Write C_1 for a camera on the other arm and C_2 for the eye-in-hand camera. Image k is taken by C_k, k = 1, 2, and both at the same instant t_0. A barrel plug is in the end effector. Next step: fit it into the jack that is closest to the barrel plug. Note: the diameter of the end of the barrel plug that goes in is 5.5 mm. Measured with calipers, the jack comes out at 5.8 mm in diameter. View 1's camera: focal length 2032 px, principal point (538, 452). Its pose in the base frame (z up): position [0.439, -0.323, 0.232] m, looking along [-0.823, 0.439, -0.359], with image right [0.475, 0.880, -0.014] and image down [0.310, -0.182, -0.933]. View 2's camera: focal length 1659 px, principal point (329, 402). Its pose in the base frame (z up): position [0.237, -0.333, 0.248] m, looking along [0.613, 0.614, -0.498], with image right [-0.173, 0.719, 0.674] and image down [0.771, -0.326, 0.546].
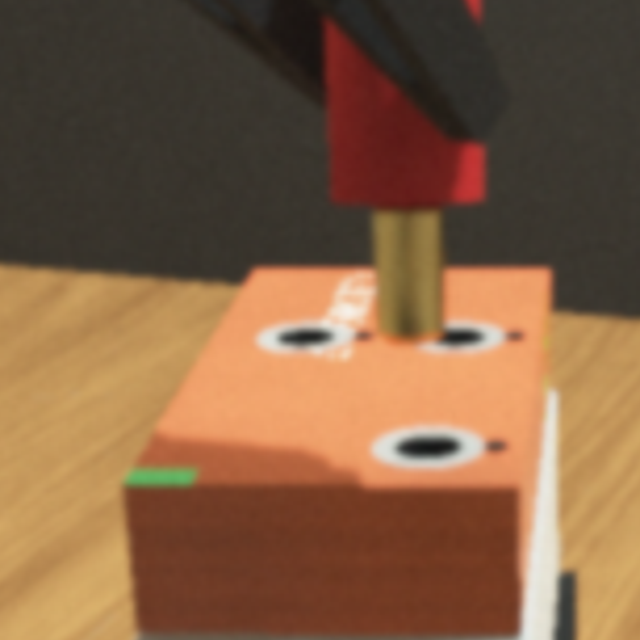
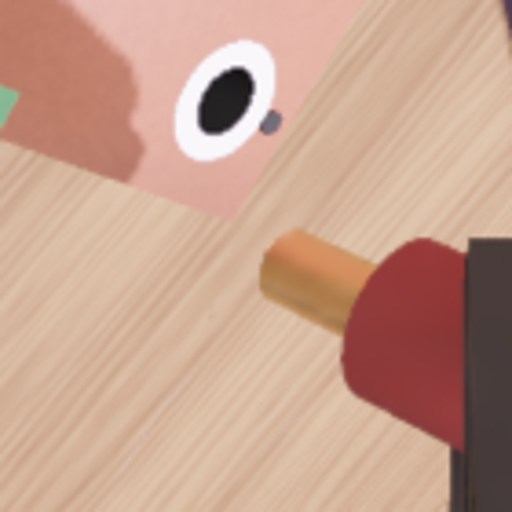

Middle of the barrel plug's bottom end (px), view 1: (411, 342)
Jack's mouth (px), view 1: (428, 447)
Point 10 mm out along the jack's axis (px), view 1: (424, 332)
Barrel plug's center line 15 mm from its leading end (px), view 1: (406, 146)
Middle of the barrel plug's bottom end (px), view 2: (277, 261)
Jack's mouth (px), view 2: (225, 101)
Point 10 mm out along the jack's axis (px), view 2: (317, 167)
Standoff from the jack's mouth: 11.4 mm
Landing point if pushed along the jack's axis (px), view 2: (175, 183)
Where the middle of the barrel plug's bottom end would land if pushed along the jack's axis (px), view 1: (416, 478)
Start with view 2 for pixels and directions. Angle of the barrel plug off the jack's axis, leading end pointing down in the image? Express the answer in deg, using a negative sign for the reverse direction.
9
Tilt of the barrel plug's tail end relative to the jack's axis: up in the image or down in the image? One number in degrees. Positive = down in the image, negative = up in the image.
-9
